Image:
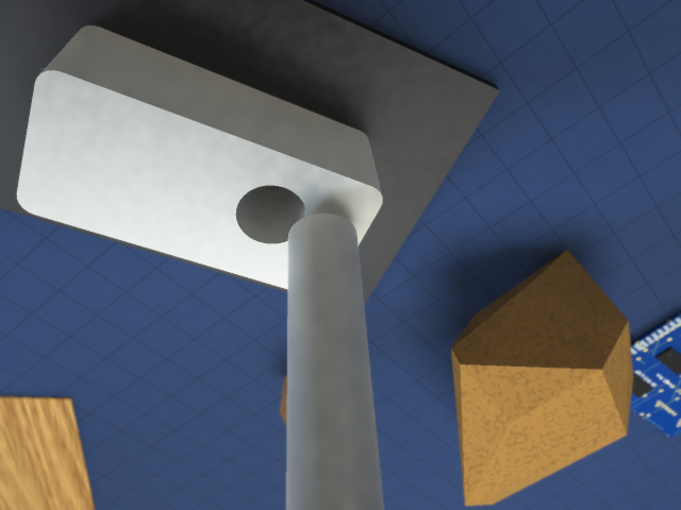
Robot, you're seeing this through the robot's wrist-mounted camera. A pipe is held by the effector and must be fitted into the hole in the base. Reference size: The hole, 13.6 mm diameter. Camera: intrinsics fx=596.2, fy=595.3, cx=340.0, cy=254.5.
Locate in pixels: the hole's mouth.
(271, 215)
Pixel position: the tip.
(322, 237)
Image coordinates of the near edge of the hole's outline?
(269, 185)
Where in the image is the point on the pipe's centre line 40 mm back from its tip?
(331, 434)
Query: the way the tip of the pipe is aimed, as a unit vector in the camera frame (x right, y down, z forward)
[-0.05, -0.75, 0.66]
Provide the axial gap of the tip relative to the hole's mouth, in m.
0.0032 m
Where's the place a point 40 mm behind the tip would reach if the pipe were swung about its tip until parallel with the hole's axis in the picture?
(336, 404)
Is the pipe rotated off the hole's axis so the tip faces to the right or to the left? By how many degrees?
Right, 1°
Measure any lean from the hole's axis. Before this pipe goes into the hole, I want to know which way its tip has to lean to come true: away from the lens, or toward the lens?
Away from the lens
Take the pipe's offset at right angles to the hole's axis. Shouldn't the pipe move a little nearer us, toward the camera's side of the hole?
Yes
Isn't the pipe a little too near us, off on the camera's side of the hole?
No
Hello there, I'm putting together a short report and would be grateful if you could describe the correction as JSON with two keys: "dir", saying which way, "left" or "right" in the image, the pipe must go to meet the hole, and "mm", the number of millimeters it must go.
{"dir": "left", "mm": 9.8}
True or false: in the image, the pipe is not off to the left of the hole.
True
